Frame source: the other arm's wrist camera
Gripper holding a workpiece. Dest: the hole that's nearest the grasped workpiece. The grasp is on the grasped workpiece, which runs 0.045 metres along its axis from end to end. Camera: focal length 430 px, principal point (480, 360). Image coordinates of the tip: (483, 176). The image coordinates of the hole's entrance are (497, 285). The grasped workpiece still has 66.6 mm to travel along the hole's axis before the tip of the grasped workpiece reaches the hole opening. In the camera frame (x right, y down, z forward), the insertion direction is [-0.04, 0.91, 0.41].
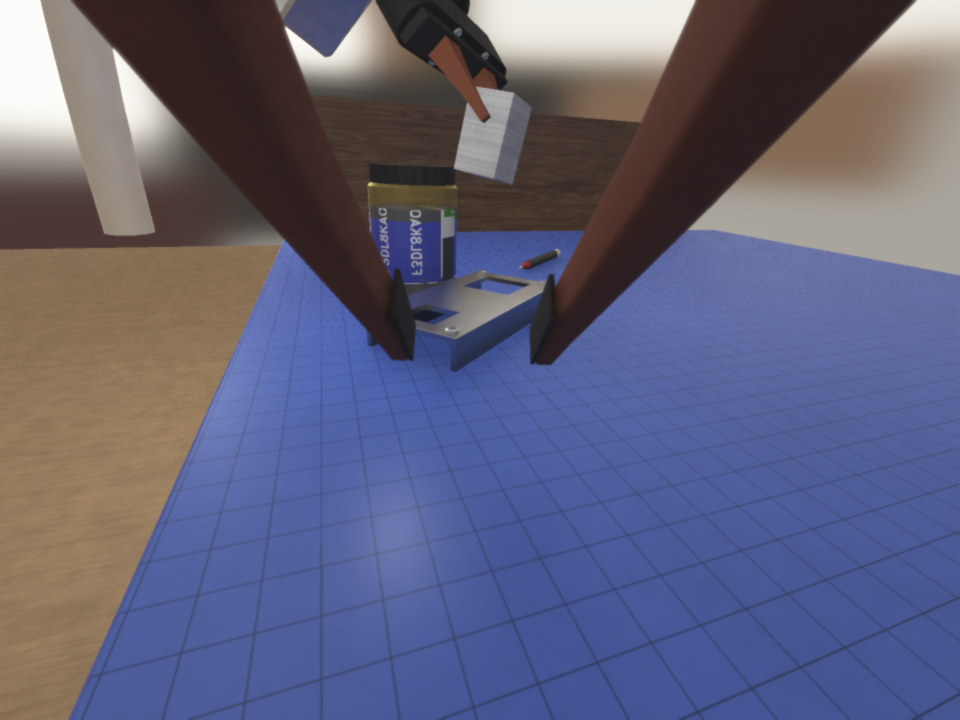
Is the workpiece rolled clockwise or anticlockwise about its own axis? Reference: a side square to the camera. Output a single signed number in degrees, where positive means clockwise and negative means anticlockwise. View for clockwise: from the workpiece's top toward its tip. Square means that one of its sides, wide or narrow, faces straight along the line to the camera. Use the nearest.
+28

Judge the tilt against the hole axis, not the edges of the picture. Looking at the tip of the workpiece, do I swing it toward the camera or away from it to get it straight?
Away

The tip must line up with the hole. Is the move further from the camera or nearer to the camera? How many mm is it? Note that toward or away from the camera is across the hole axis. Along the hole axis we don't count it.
Hard to tell from this view: probably between 16.0 mm nearer and 4.0 mm nearer. A closer look or another angle would help.

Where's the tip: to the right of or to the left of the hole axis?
Left

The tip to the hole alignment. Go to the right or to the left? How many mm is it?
Right, 11.9 mm

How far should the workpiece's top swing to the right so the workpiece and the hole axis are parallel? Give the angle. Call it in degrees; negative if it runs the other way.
-11

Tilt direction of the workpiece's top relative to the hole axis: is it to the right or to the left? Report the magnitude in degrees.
Right, 11 deg

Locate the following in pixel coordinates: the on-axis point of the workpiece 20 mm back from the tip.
(491, 142)

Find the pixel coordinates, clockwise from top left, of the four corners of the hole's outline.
(462, 286), (487, 276), (530, 284), (508, 295)

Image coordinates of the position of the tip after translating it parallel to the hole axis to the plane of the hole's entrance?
(479, 281)

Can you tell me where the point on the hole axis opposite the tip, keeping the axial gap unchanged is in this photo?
(503, 178)
